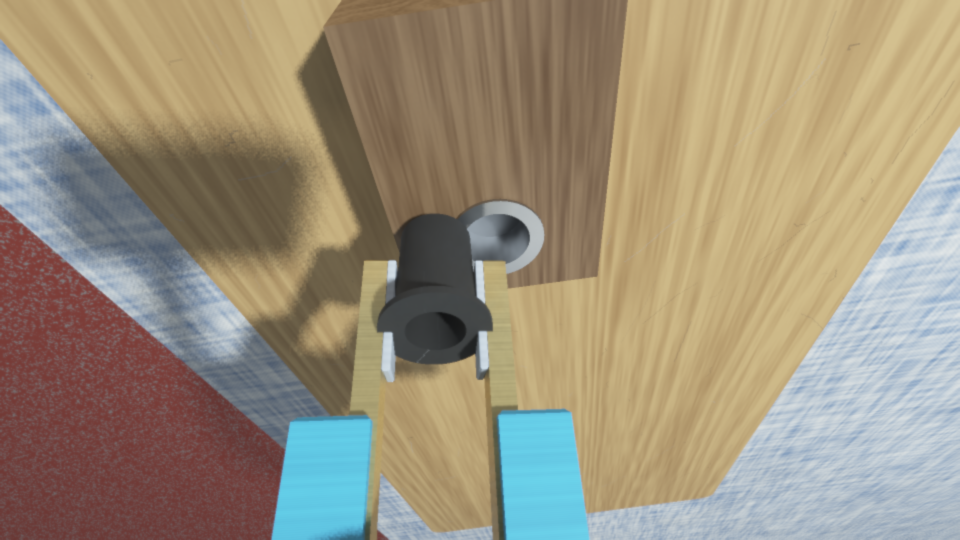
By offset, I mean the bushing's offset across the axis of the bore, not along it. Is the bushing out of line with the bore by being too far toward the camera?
Yes
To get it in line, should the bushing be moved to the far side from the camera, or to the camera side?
To the far side from the camera, 3.1 mm.
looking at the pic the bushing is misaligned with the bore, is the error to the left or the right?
to the left
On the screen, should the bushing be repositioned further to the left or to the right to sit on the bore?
It should be repositioned further to the right.
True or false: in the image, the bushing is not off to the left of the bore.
False
